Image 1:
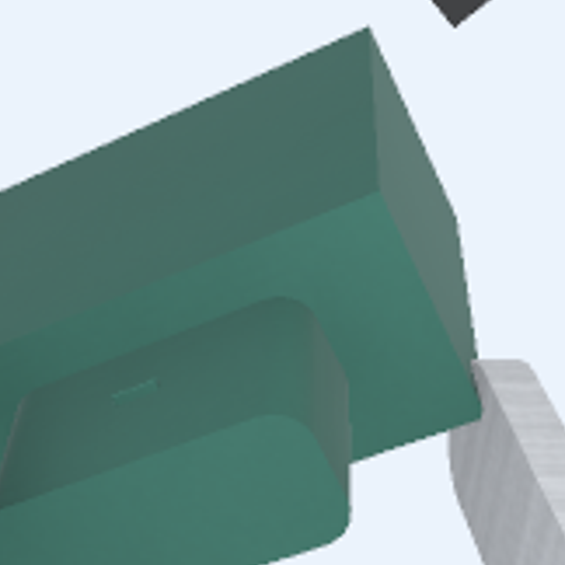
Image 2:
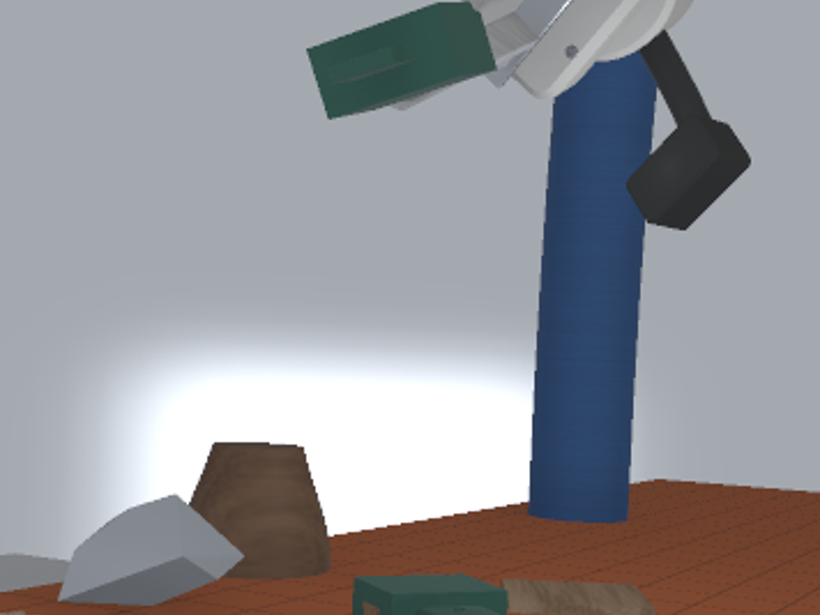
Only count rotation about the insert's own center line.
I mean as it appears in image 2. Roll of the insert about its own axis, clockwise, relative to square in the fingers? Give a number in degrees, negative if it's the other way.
30

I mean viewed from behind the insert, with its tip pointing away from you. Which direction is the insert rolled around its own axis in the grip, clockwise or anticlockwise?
anticlockwise

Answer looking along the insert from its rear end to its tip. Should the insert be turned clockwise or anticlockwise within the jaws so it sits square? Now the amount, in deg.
clockwise, 30°
